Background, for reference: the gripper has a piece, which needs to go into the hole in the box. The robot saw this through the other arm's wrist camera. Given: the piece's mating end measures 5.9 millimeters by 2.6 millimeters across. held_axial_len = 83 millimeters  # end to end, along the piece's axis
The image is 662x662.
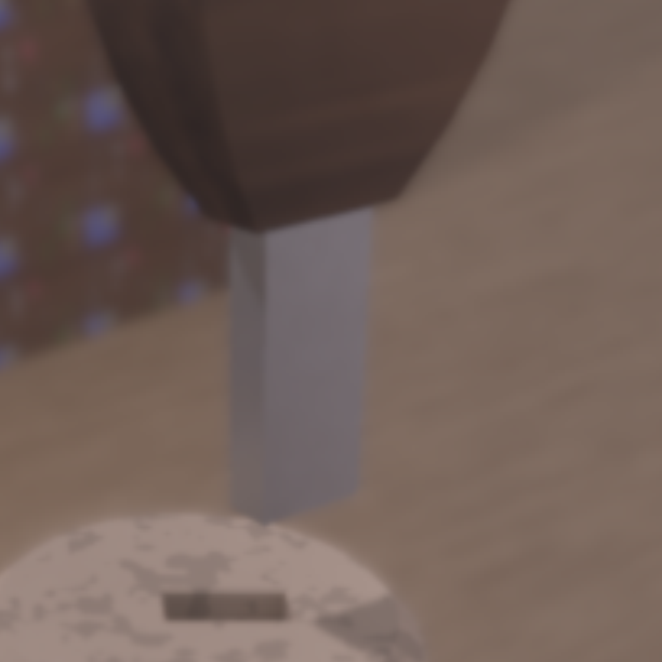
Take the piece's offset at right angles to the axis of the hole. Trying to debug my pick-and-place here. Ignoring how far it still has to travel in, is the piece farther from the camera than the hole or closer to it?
Farther

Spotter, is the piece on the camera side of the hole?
No

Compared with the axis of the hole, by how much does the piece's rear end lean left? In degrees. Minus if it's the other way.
4

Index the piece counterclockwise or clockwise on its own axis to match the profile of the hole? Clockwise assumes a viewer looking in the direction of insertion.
clockwise

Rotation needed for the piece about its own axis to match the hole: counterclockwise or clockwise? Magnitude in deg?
31° clockwise

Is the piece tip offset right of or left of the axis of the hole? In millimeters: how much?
2.7 mm right

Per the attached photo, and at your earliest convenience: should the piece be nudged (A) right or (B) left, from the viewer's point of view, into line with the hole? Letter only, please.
B

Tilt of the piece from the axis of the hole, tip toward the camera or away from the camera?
toward

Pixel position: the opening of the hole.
[227, 604]

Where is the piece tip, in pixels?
[294, 502]

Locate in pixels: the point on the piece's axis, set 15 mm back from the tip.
[302, 184]

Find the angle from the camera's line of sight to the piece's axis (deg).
66

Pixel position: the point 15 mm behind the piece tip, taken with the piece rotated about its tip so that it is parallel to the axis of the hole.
[328, 187]

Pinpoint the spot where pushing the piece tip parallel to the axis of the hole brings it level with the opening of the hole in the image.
[284, 593]

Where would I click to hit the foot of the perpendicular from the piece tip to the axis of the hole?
[235, 513]

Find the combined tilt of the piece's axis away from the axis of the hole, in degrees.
5
